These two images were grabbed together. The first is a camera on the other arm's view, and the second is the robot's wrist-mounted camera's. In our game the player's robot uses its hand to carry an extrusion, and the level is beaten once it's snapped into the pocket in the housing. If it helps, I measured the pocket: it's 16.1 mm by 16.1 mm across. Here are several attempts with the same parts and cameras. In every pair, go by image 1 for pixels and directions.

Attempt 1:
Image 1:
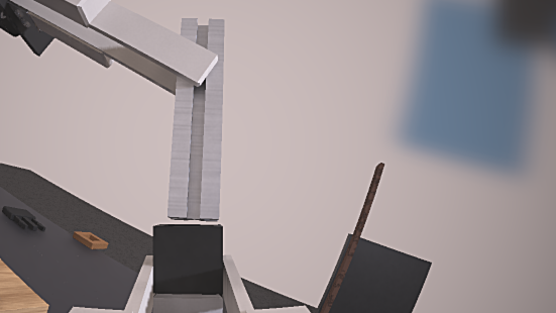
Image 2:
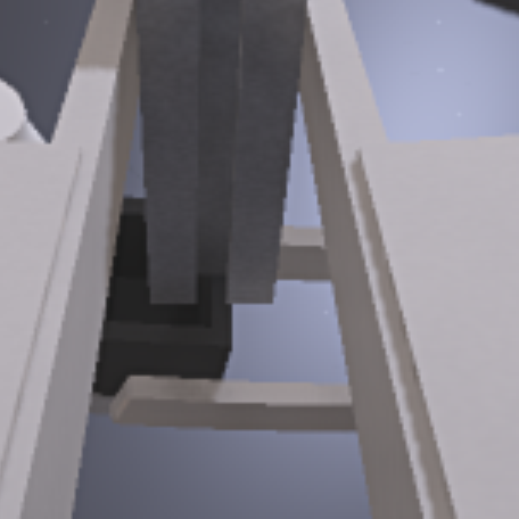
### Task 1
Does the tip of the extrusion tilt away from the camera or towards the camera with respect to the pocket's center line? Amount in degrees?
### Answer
towards, 4°
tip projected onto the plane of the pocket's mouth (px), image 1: [193, 226]

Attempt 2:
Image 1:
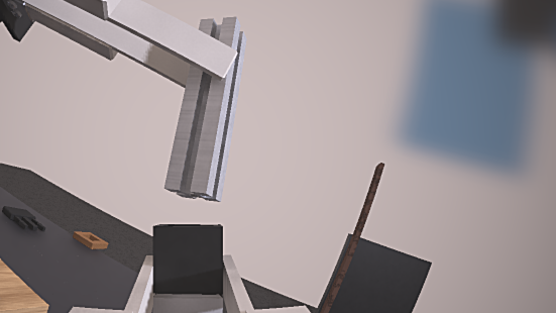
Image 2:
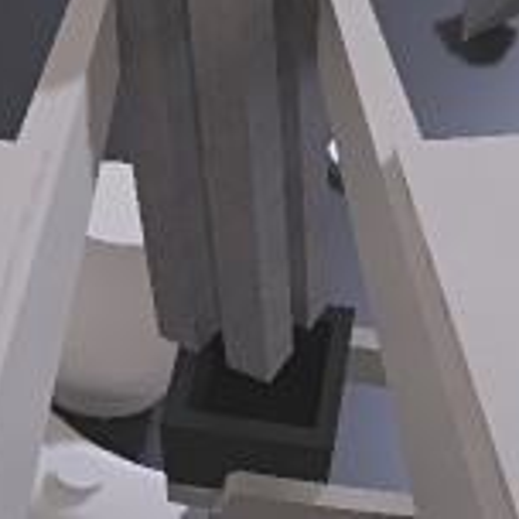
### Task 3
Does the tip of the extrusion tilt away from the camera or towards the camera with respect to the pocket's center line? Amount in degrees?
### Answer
towards, 5°
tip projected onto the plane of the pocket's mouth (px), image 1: [193, 225]

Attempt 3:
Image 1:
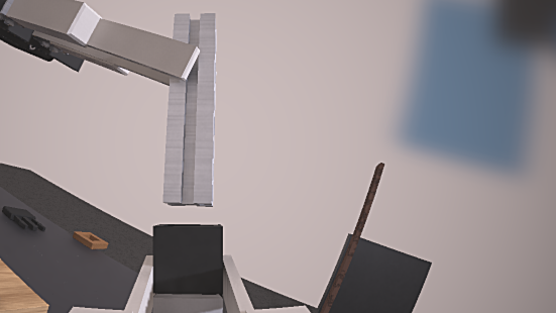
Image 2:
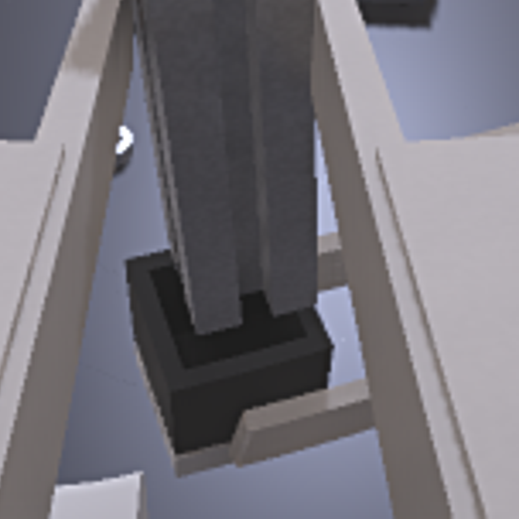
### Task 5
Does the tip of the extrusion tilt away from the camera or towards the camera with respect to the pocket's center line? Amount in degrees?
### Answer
towards, 3°
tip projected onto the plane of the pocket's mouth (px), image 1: [189, 225]

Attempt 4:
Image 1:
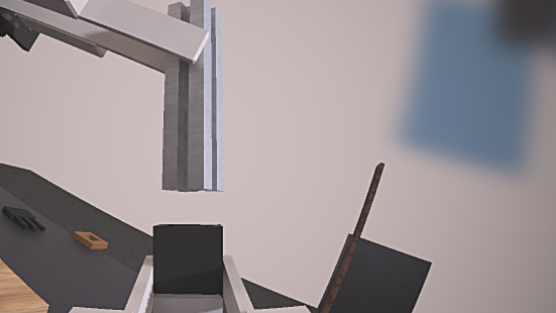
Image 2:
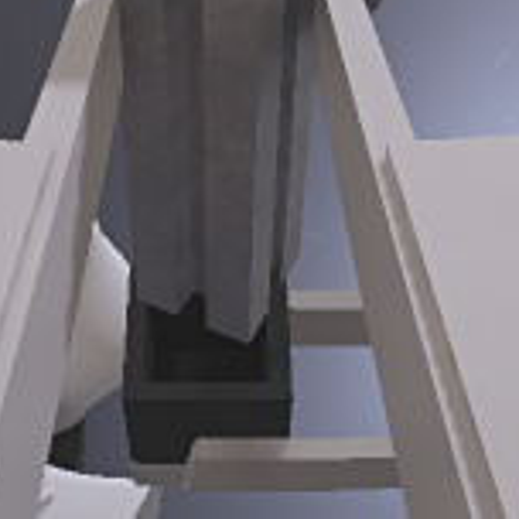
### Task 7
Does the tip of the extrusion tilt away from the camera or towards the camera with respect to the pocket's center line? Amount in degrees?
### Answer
0°
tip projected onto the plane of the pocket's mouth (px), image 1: [193, 225]

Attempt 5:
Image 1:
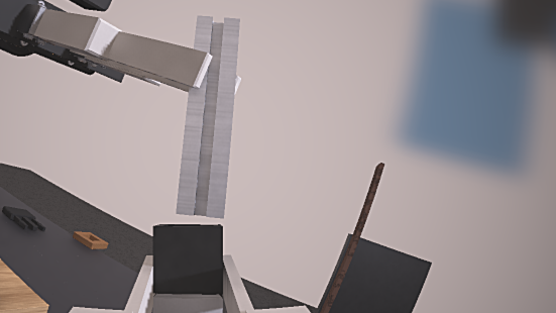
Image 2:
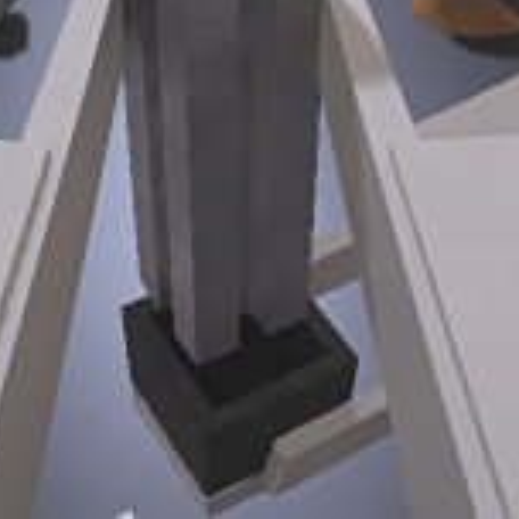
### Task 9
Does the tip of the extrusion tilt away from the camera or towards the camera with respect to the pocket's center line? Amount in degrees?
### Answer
away, 3°
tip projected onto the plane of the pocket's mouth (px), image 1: [200, 225]

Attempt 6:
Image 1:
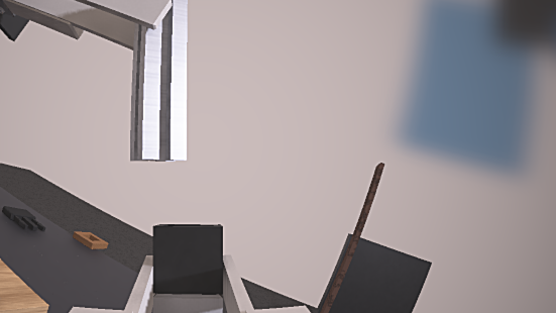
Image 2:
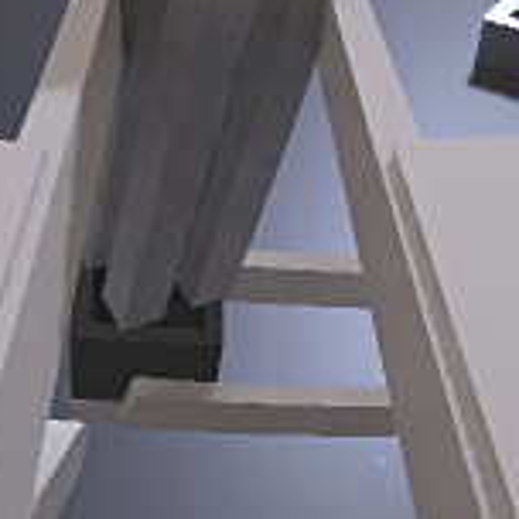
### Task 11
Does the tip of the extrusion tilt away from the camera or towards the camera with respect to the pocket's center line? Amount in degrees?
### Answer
away, 6°
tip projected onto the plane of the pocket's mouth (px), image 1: [155, 224]
